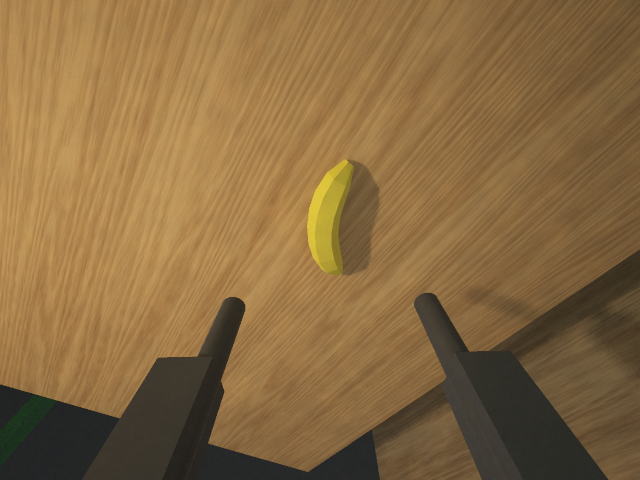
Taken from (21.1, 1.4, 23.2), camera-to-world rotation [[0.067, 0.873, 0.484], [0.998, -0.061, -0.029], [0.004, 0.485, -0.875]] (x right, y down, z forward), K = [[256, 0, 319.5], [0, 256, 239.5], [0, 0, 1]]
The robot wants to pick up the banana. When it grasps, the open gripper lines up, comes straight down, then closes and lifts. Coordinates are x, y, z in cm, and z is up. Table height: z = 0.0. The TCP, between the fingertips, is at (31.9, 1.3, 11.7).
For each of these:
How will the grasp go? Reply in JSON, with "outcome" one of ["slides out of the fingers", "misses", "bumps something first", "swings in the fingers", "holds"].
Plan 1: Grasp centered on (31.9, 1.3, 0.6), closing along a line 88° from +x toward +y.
{"outcome": "holds"}
